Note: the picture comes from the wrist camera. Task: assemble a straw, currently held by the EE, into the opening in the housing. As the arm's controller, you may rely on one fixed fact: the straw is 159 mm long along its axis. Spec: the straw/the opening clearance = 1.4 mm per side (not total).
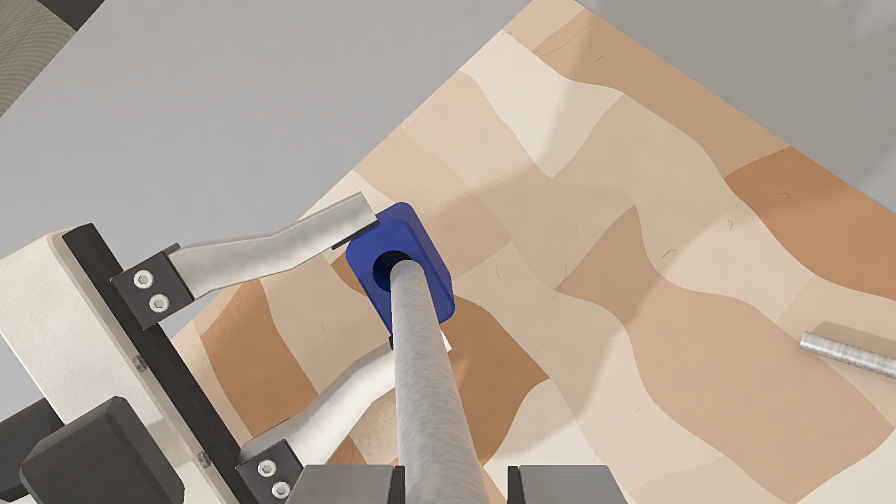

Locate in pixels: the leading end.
[407, 276]
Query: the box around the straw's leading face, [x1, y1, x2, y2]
[390, 259, 424, 293]
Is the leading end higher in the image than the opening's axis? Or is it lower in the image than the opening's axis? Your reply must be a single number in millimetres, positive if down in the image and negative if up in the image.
1.1
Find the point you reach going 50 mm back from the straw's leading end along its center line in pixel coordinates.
[414, 319]
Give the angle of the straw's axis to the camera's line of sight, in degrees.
11°
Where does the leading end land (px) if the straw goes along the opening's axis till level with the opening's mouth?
[407, 275]
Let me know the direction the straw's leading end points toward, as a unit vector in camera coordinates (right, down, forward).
[-0.08, -0.16, 0.98]
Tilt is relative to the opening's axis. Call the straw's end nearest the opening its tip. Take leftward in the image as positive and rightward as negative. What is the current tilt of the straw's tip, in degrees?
3°
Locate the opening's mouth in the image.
[394, 271]
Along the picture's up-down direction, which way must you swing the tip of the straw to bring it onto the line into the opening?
Upward
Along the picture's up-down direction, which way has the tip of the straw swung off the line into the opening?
Downward
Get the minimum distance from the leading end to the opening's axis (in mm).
4.1 mm
